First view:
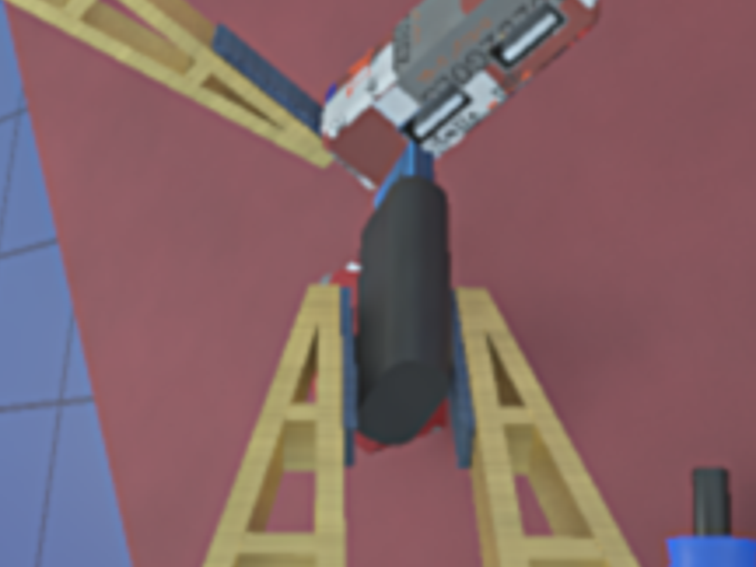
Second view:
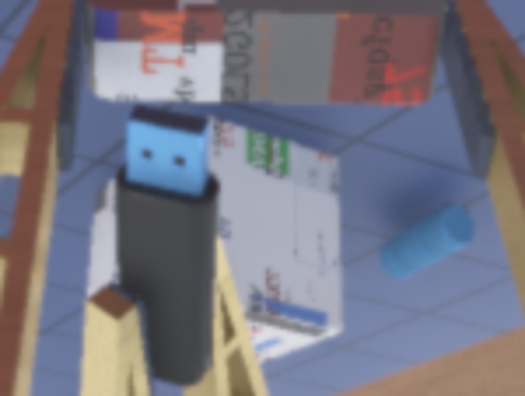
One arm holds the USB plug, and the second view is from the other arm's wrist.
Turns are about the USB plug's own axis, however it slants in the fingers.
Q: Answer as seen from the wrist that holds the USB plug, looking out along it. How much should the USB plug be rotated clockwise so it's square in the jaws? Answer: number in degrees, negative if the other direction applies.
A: -24.6
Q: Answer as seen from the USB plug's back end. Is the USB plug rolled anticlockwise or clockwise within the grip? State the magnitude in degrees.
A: Clockwise, 24.6 degrees
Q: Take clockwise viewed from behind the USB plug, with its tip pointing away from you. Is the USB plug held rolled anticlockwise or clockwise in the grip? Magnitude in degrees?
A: Clockwise, 24.6 degrees
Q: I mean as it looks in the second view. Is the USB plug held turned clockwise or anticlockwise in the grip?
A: Anticlockwise
